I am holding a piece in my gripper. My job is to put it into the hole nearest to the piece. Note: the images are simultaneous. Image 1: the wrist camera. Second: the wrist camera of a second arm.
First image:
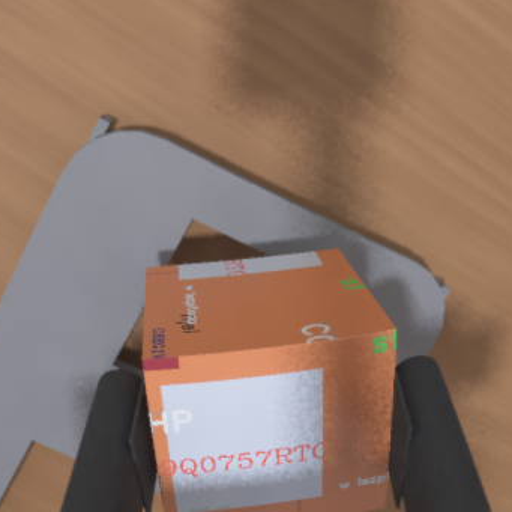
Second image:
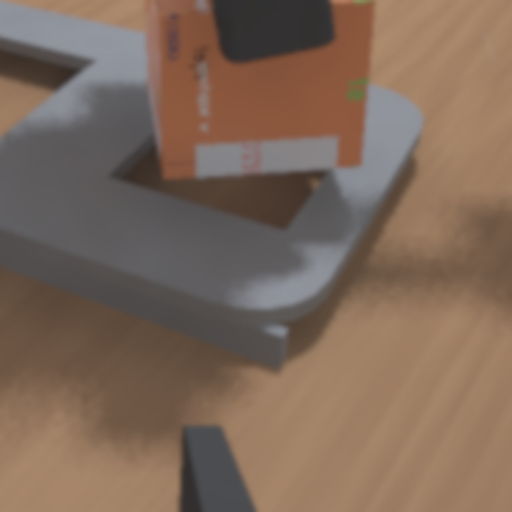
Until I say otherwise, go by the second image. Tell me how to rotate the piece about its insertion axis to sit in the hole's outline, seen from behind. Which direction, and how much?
Clockwise, 32 degrees
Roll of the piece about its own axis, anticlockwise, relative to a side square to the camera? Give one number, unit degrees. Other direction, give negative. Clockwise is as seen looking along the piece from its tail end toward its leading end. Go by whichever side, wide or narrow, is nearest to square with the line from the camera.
10
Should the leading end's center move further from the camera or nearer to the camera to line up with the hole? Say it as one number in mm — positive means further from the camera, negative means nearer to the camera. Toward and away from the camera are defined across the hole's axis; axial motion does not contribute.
3
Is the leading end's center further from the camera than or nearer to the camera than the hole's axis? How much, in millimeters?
nearer, 3 mm
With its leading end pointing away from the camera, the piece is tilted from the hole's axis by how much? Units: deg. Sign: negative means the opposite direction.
1
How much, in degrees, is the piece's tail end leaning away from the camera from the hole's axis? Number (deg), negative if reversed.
-1
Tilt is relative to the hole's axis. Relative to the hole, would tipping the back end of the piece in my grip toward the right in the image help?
Yes
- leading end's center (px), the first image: (248, 342)
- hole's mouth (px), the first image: (230, 331)
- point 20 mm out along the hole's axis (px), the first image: (238, 366)
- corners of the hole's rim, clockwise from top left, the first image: (192, 218), (350, 291), (265, 427), (112, 364)
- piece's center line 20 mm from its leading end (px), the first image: (259, 384)
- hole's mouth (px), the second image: (231, 158)
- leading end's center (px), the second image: (246, 123)
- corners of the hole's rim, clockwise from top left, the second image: (107, 176), (187, 99), (349, 140), (285, 230)
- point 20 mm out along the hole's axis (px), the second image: (236, 91)
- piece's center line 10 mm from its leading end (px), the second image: (246, 89)
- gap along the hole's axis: 12 mm
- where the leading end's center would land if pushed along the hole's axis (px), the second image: (242, 165)
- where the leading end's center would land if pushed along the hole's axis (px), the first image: (243, 322)
